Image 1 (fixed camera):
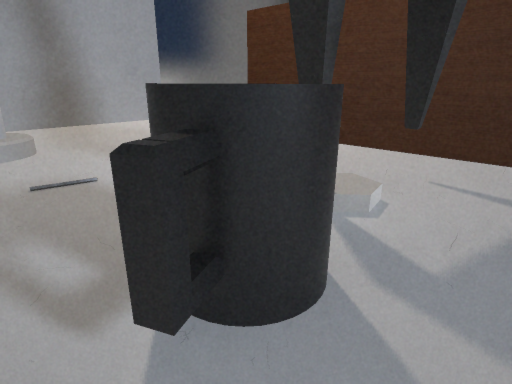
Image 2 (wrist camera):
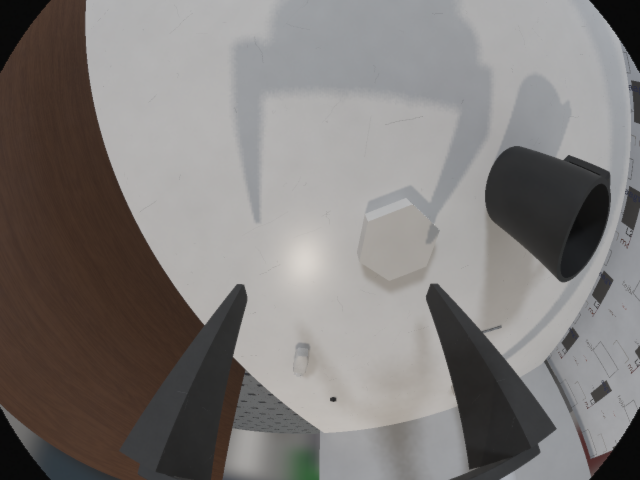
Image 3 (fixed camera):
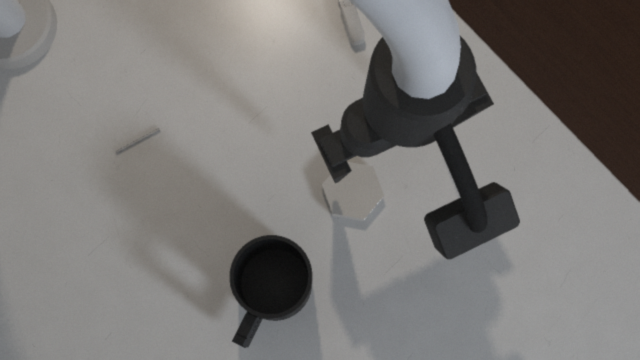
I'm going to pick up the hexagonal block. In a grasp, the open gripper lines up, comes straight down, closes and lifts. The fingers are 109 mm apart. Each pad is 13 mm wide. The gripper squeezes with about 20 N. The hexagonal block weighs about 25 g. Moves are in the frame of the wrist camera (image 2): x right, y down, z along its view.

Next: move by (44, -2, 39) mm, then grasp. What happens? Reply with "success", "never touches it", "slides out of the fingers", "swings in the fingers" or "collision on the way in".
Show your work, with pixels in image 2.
Open fingertips: (320, 278) and (452, 274)
Their height above the table: 6 mm
Way in: clear.
The fingers overlap it by 6 mm from their tips.
They meet a corner or a slope.
That's too steep for friction to hold.
Answer: slides out of the fingers

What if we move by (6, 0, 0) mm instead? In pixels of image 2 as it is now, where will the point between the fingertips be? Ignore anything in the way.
(350, 293)

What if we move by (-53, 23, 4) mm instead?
(252, 326)

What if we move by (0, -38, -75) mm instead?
(370, 203)
